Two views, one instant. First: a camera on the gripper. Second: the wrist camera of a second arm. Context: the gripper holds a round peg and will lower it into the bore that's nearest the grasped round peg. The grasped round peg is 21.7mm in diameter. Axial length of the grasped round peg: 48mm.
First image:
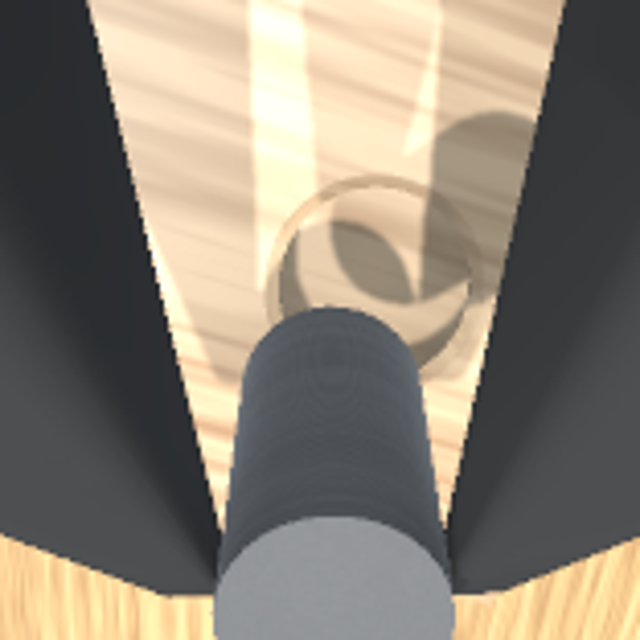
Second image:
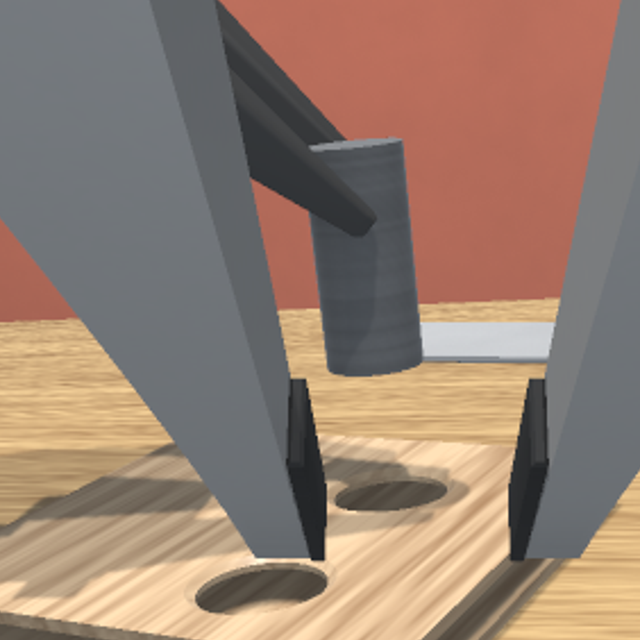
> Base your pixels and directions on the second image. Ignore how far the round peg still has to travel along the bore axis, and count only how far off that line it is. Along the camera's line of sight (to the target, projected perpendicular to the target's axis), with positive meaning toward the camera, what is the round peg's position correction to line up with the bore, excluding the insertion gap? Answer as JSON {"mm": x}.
{"mm": -6.3}
